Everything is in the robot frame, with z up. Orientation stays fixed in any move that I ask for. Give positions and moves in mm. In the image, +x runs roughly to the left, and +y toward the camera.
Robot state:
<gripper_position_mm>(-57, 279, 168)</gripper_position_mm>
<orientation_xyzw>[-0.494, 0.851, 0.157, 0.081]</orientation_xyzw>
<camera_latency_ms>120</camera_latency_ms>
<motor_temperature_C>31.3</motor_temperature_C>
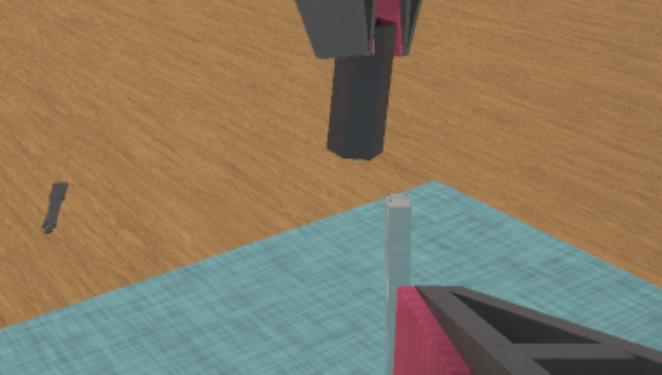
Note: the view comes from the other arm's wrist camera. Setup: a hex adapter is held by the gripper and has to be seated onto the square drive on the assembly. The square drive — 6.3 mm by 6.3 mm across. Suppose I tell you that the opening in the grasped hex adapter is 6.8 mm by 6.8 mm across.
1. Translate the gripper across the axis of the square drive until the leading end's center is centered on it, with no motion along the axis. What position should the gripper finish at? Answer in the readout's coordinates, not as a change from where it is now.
(-68, 282, 168)
